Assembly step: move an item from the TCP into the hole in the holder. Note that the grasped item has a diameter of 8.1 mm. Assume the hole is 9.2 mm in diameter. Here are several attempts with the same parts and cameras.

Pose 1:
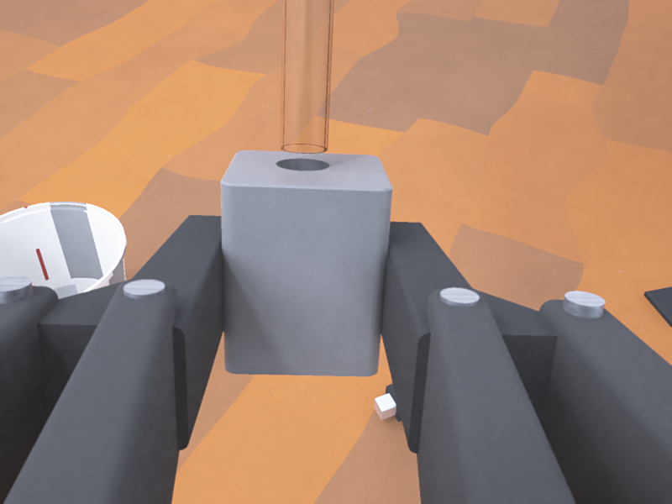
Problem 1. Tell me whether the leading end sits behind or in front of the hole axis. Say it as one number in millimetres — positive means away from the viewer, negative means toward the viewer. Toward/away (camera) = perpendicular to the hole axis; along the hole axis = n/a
-0.5

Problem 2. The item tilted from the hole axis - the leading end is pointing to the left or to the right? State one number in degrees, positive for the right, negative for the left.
0

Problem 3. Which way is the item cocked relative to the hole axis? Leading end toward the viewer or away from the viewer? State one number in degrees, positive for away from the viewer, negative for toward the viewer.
0

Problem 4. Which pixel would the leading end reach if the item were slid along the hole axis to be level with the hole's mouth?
(303, 165)

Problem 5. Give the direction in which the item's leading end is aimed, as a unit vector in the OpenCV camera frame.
[-0.05, 0.93, 0.35]

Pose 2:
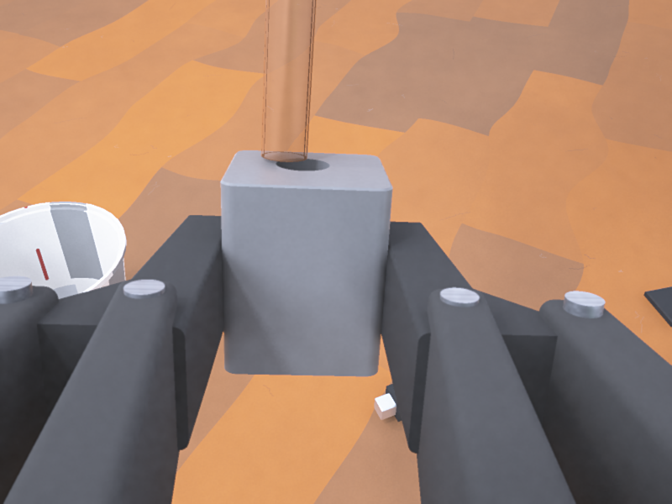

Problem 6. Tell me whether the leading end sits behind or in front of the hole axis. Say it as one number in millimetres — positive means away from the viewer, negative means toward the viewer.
2.7

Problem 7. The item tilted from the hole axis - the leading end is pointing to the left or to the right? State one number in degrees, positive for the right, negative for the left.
-2

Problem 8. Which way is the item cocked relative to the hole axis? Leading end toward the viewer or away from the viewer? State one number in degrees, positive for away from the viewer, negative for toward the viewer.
0

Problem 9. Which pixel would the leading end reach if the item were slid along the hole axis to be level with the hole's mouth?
(284, 160)

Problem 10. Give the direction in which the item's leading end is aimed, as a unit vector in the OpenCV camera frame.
[-0.07, 0.94, 0.35]

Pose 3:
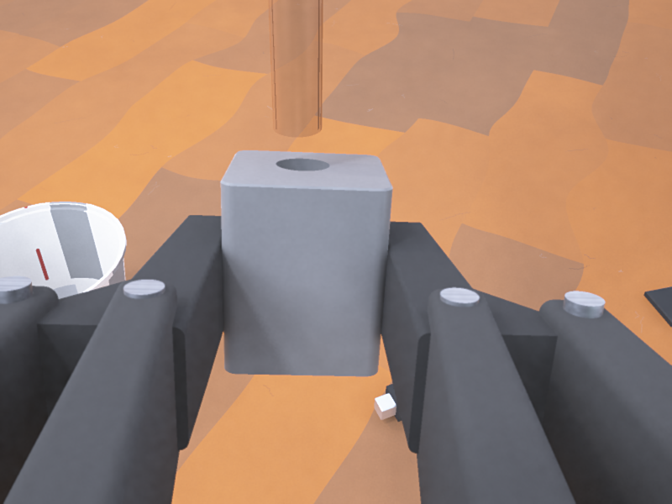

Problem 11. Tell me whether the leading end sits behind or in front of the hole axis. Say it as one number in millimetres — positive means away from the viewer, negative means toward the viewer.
-1.5

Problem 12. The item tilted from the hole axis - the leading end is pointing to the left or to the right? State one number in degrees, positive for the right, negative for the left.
2

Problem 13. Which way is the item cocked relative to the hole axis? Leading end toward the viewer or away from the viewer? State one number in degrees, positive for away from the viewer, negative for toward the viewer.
13

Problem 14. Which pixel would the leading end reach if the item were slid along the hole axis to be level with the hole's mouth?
(296, 166)

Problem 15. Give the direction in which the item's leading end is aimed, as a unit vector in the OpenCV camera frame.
[-0.02, 0.83, 0.55]

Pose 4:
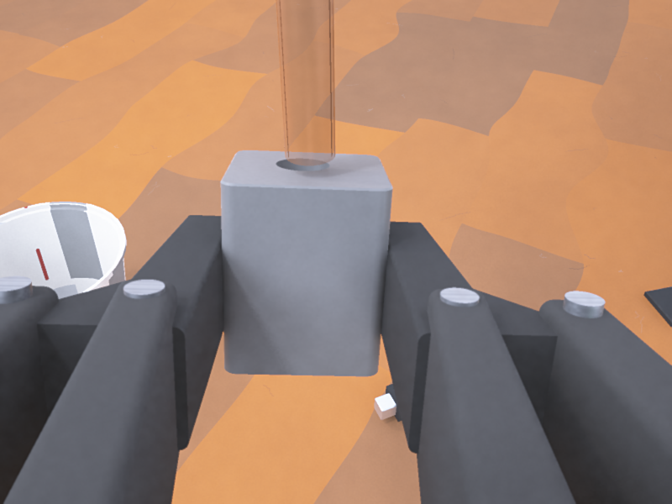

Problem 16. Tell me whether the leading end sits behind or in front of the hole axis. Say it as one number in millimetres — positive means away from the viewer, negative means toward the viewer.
-6.2

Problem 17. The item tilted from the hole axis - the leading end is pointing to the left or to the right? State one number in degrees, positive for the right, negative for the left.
4

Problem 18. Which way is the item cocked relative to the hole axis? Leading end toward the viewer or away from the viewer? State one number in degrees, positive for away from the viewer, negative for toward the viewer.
13

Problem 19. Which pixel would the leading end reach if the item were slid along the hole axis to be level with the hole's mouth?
(309, 173)

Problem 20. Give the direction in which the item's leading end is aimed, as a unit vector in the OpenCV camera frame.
[0.01, 0.83, 0.56]

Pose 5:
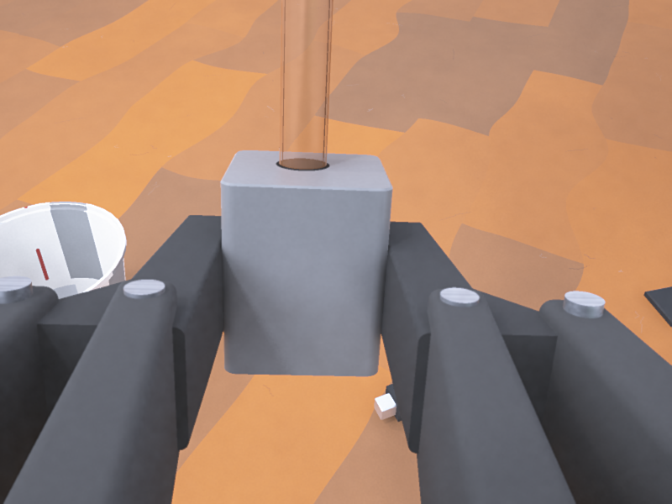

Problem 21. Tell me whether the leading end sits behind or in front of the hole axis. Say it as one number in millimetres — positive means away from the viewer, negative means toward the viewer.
0.0

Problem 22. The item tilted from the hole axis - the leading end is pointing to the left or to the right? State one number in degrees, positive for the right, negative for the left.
0

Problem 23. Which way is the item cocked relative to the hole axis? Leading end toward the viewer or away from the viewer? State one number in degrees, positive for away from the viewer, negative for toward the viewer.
0

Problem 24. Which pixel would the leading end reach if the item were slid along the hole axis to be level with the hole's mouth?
(302, 164)

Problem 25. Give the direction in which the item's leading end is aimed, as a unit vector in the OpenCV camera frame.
[-0.05, 0.93, 0.35]

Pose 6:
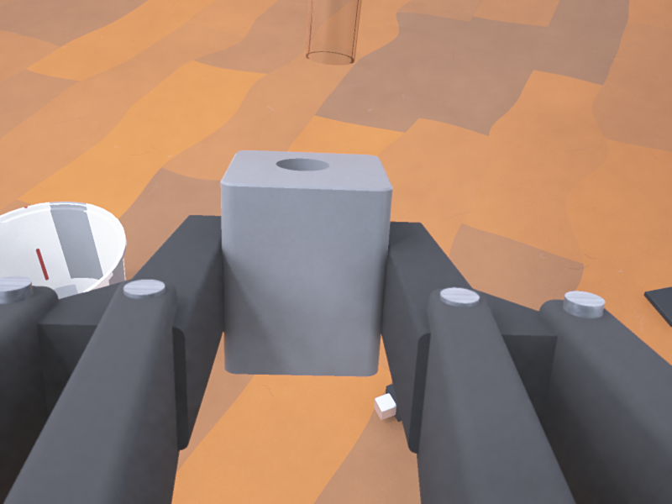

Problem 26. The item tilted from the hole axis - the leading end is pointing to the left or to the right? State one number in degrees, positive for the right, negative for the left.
-3

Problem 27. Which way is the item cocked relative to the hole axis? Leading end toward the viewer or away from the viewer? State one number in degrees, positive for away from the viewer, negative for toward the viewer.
10

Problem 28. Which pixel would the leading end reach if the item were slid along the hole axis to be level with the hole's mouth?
(325, 165)

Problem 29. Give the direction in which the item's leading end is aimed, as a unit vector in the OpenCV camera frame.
[-0.10, 0.85, 0.51]

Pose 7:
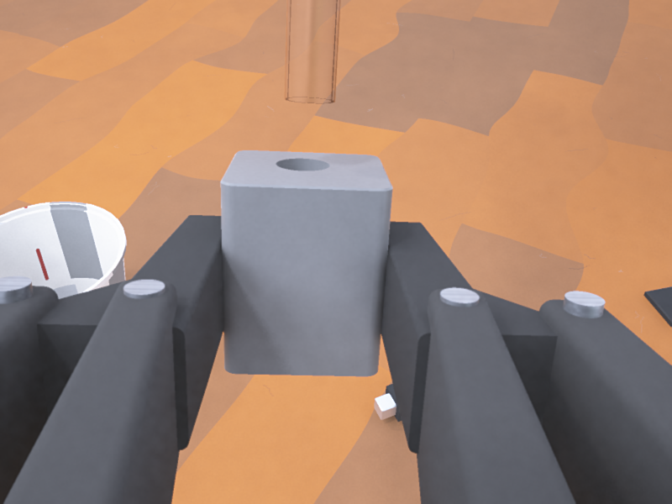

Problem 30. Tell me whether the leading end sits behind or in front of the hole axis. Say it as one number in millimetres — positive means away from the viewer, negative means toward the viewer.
-4.2

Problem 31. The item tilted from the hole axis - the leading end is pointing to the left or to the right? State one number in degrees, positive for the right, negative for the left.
-1

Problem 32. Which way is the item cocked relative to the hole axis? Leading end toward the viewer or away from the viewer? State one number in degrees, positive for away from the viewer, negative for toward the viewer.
-1

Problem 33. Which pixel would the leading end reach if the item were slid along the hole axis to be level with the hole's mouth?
(307, 170)

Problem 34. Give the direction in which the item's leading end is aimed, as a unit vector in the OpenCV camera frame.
[-0.06, 0.94, 0.34]

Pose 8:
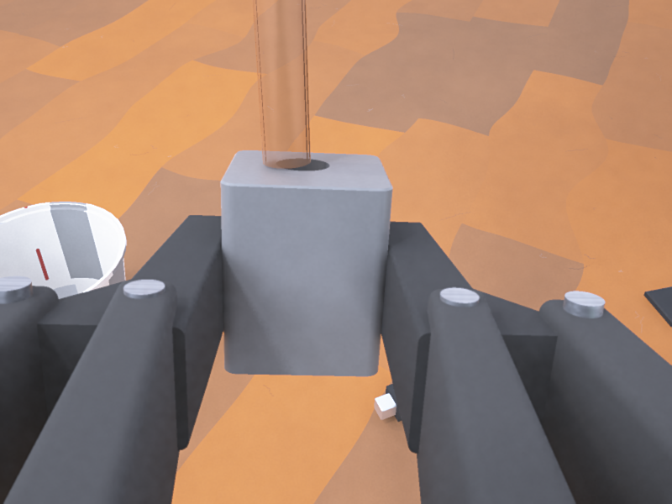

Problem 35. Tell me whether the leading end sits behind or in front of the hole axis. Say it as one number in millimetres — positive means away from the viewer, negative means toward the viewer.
-1.2

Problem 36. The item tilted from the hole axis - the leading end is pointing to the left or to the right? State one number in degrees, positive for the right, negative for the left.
4

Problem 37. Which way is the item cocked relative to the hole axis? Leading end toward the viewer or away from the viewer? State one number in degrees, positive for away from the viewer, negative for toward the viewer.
4

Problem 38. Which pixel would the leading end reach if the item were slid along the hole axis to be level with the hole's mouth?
(286, 165)

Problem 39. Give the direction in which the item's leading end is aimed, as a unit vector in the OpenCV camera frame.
[0.01, 0.91, 0.41]
